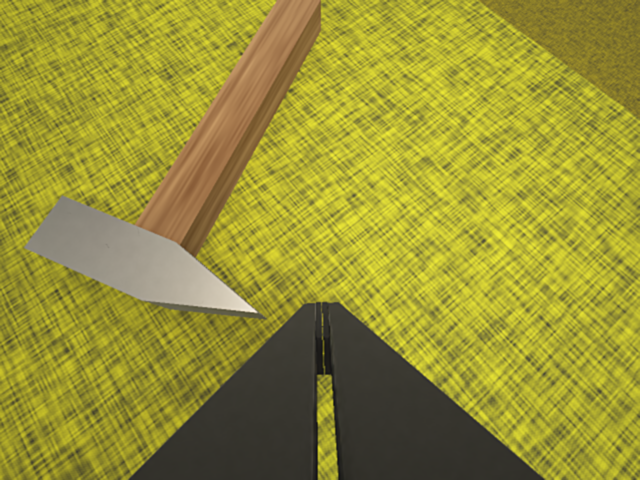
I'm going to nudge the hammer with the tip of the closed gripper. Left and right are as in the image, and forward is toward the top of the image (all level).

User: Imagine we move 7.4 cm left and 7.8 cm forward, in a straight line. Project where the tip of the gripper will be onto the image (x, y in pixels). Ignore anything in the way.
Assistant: (173, 158)

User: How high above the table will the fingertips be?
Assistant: 1.0 cm

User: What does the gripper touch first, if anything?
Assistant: The hammer
